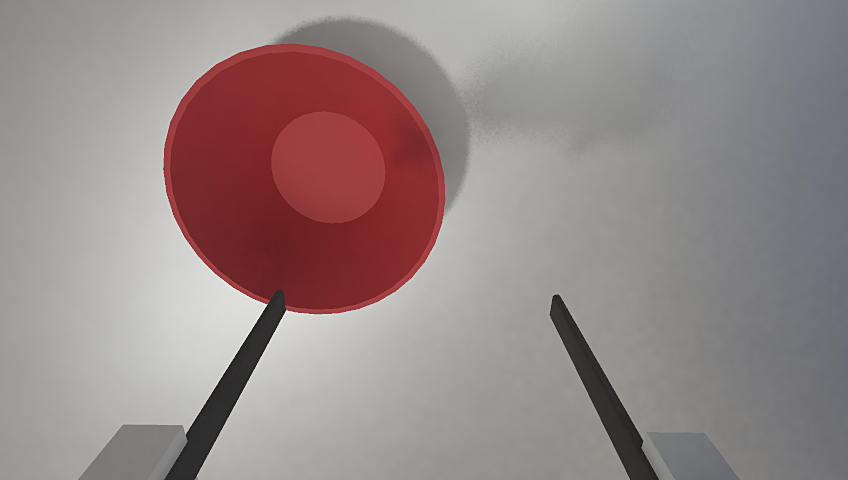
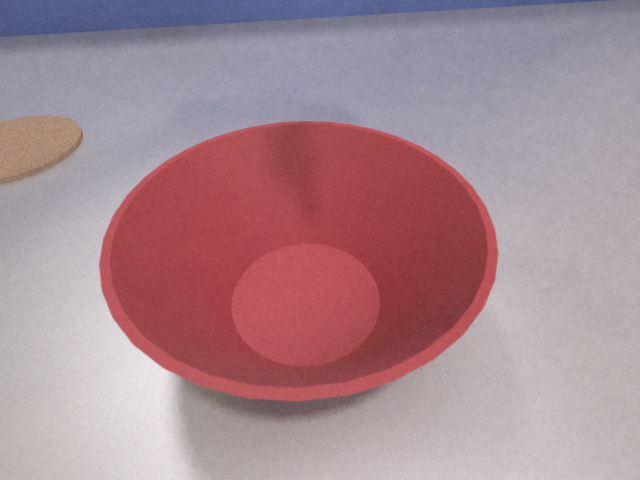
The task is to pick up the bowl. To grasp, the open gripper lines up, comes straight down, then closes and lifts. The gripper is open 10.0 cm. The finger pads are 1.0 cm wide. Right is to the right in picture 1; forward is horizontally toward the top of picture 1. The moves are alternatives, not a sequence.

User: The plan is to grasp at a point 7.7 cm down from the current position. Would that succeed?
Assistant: No

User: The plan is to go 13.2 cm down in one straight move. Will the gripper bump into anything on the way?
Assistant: No
